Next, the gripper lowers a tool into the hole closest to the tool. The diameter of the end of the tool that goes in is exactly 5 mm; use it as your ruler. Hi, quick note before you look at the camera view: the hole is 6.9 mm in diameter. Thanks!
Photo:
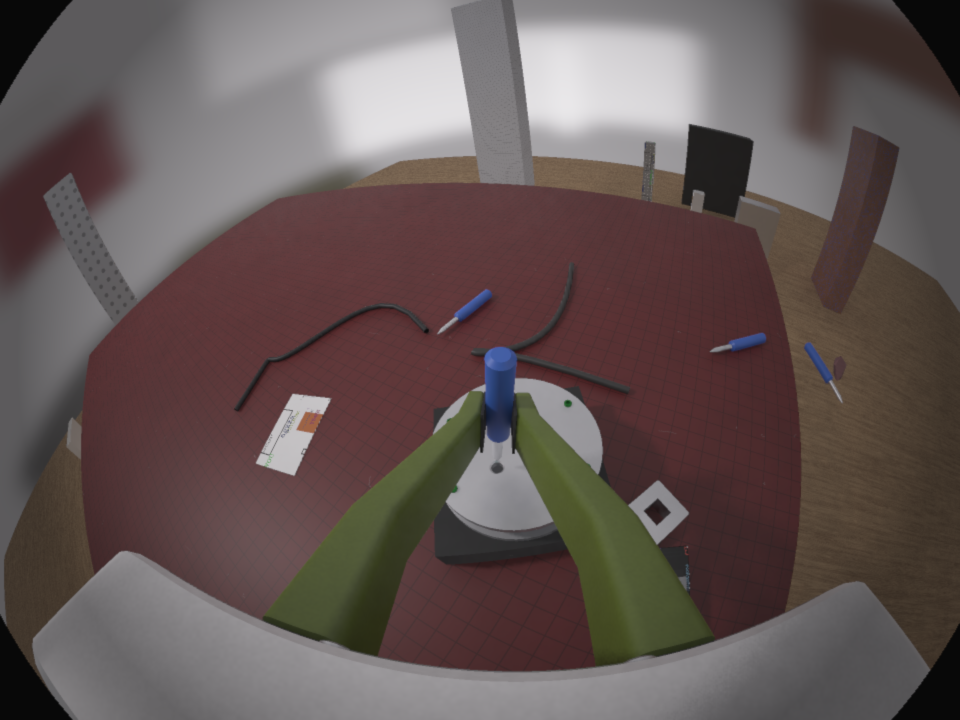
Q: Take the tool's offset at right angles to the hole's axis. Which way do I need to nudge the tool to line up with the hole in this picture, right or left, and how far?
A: Left, 0.9 mm

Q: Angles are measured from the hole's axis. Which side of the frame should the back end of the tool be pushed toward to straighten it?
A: Left

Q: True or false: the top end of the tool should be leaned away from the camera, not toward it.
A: True
